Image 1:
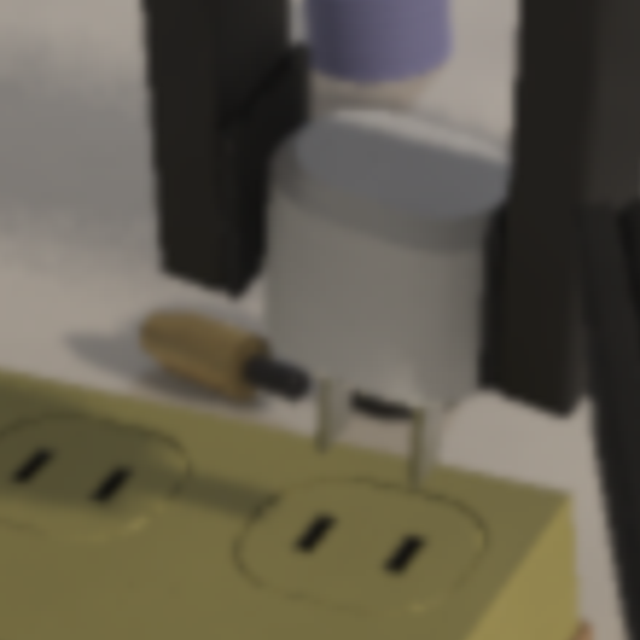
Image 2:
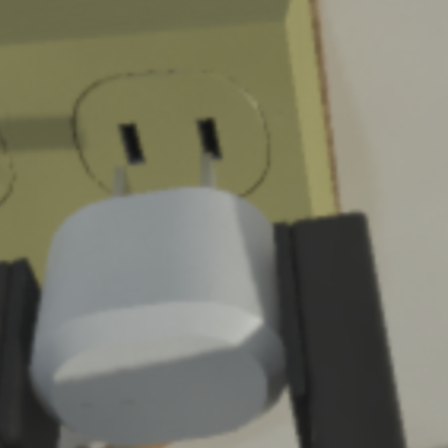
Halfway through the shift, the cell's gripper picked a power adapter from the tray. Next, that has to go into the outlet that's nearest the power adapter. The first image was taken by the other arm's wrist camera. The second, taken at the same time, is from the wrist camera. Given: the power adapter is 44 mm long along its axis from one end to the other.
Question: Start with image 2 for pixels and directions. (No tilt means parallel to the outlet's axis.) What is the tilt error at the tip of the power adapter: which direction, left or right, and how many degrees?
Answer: Left, 9°

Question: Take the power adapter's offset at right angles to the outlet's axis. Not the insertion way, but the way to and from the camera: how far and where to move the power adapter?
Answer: 3 mm farther from the camera

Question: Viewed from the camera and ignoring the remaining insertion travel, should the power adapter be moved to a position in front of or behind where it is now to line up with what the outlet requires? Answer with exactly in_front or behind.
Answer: behind

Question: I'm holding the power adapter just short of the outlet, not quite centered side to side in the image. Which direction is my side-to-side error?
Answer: Rightward.

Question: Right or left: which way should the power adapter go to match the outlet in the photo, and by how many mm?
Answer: Left, 1 mm

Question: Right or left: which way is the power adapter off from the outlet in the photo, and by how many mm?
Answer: Right, 1 mm

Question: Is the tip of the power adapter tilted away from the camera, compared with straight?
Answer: Yes

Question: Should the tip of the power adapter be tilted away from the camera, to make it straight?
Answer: No

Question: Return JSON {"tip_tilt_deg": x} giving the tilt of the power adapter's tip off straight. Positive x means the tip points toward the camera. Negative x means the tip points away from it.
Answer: {"tip_tilt_deg": -5}
